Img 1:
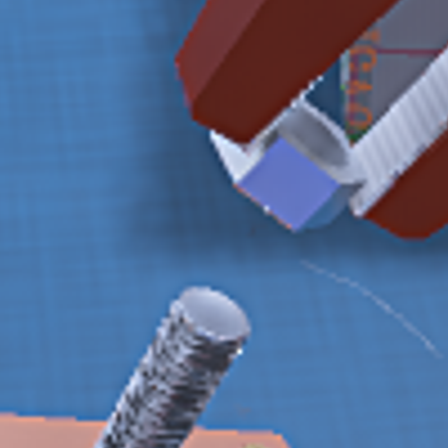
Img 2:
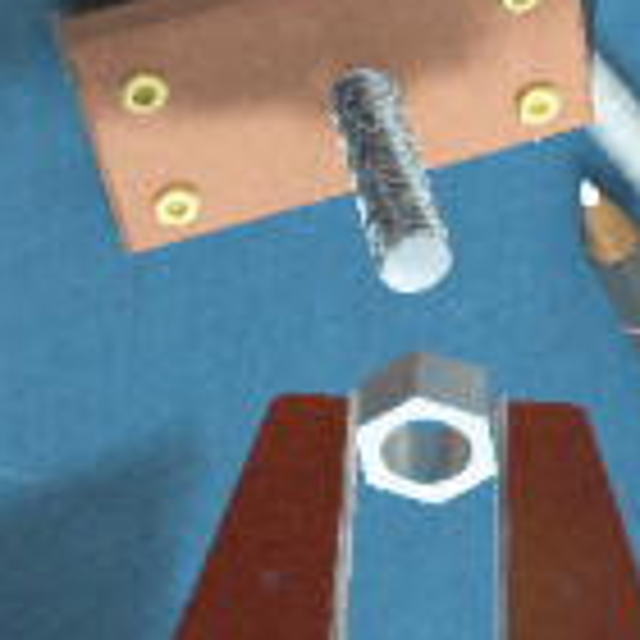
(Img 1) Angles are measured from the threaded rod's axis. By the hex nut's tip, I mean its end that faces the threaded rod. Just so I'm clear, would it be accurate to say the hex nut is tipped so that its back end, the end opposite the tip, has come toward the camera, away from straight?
No

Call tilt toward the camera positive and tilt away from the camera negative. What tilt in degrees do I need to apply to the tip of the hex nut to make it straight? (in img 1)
-7°

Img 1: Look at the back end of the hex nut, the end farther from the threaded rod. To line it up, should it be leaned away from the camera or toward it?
Toward it

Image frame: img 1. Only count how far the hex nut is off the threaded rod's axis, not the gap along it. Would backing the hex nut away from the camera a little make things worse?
Yes

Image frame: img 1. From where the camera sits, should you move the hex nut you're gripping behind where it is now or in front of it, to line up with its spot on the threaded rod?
In front

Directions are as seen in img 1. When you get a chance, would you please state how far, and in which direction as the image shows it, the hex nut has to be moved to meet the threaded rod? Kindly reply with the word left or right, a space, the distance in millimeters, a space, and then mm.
right 1 mm

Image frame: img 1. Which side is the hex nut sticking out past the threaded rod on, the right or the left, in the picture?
left

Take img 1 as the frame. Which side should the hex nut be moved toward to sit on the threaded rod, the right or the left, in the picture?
right

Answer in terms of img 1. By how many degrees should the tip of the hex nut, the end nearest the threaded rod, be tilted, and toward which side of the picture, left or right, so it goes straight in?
13° to the right

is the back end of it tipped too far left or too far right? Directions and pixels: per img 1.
right

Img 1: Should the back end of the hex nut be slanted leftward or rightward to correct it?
It should be slanted leftward.
